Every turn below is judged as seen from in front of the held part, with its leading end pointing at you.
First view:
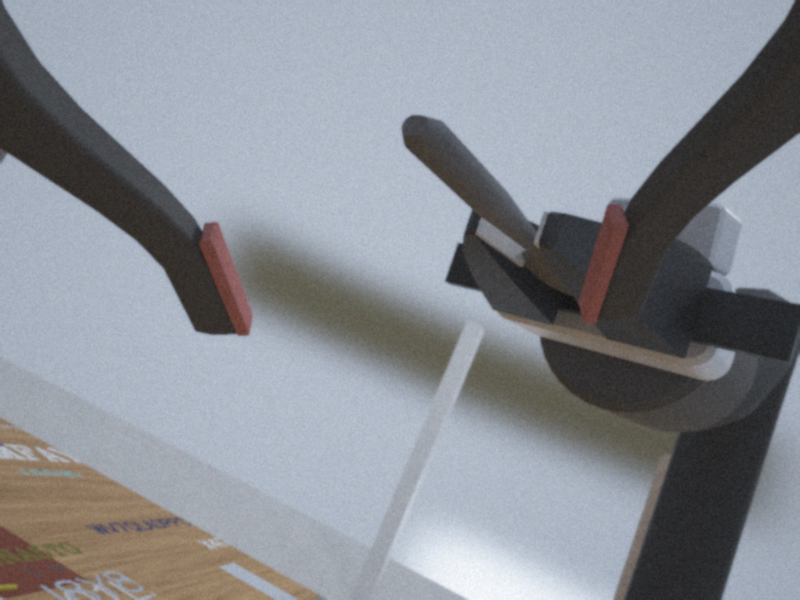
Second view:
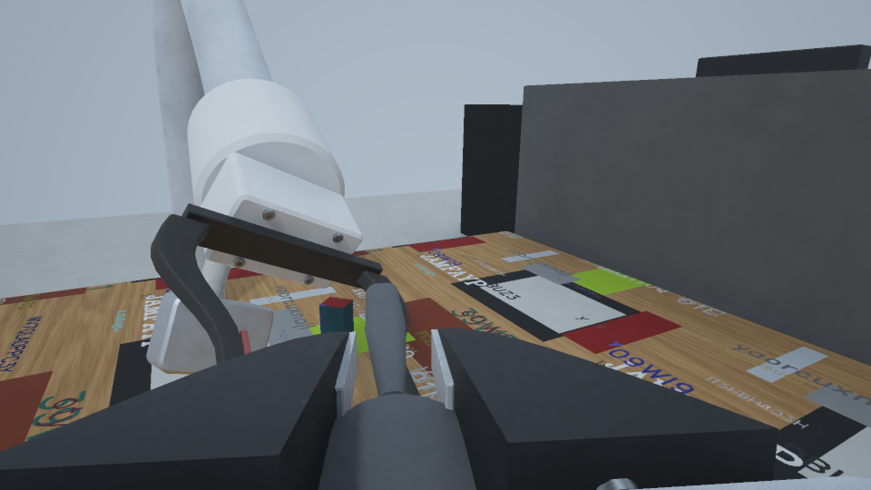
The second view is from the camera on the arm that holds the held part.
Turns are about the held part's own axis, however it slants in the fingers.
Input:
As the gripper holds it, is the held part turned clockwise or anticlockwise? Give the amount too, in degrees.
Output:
Clockwise, 2 degrees
